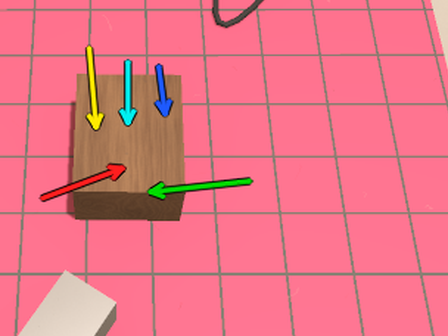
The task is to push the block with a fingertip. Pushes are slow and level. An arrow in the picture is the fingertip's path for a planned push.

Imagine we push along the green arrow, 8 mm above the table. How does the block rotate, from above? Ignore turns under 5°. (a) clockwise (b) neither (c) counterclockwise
a
